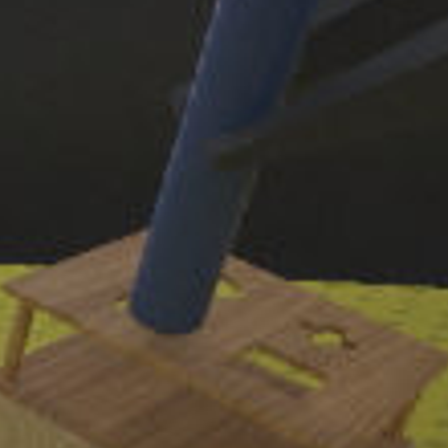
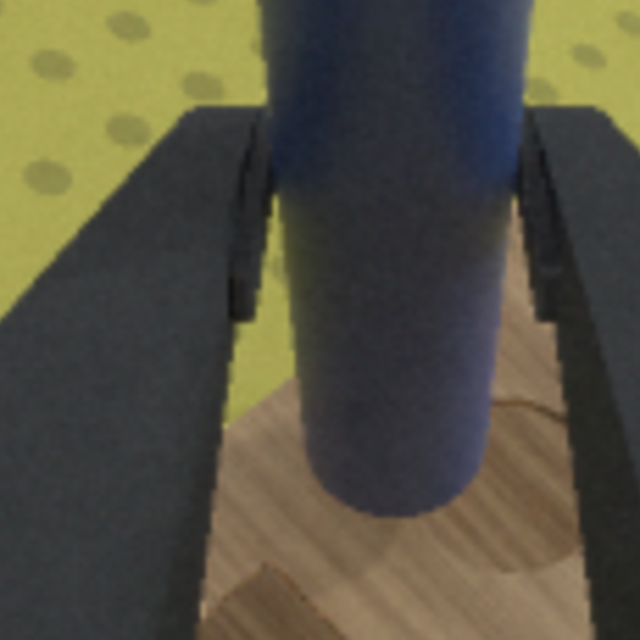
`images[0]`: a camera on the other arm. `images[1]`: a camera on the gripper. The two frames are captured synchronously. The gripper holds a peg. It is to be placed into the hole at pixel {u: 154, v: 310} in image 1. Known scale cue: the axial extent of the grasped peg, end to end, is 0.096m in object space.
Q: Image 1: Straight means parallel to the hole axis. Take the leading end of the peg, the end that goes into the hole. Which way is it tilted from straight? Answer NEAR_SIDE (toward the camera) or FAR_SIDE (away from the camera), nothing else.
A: FAR_SIDE
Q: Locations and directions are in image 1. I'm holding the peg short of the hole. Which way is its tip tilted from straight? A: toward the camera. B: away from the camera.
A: B
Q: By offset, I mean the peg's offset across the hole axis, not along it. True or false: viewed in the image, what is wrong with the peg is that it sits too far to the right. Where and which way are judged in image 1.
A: True
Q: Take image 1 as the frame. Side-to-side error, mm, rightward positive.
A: 3.0 mm
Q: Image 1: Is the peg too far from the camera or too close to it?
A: Too close to the camera, by 13.4 mm.
